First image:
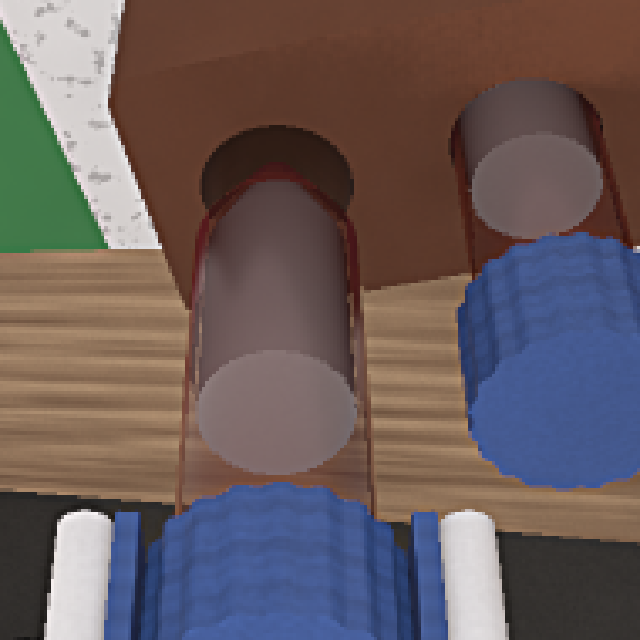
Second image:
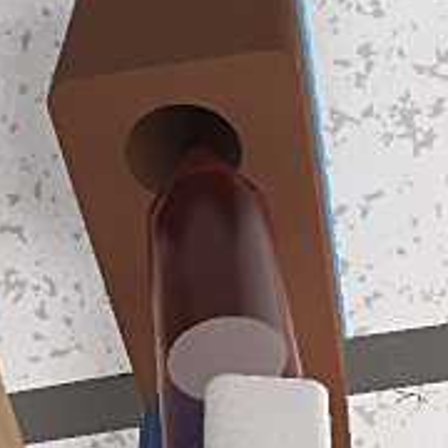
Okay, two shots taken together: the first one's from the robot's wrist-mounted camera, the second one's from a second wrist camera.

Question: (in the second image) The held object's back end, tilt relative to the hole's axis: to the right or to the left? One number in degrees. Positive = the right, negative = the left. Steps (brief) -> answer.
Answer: Tip at (199, 159)
30 mm back along its center line: (215, 278)
If it were straight, that would be at (191, 277)
The difference has a component of 24.4 px to the right
At about 7.06 px/mm, that's 24.4 / 7.06 = 3.5 mm
Its back end leans asin(3.5 / 30) = 7° that way, so its tip points to the left
So: 7

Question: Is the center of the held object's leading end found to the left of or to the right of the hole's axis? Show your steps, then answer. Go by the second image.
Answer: Tip at (199, 159), hole at (183, 153)
Gap along the axis ≈ 1.4 mm
Pushed straight in, it lands at (199, 154)
Its miss has a component of 16.2 px to the right
Scale that way ≈ 6.15 px/mm
Offset = 16.2 / 6.15 = 2.6 mm
So: Right
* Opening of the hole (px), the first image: (276, 187)
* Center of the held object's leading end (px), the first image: (276, 177)
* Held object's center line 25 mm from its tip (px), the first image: (276, 290)
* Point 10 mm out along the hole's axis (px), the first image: (276, 237)
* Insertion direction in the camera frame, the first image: [0.00, -0.78, 0.62]
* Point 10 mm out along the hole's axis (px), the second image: (180, 188)
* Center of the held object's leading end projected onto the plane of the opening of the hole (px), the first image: (276, 170)

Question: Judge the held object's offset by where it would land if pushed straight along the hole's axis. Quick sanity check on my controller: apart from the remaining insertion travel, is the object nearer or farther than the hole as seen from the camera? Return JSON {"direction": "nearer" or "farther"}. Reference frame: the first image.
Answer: {"direction": "nearer"}

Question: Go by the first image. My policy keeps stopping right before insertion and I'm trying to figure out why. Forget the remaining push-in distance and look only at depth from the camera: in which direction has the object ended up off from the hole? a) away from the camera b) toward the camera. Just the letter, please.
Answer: b
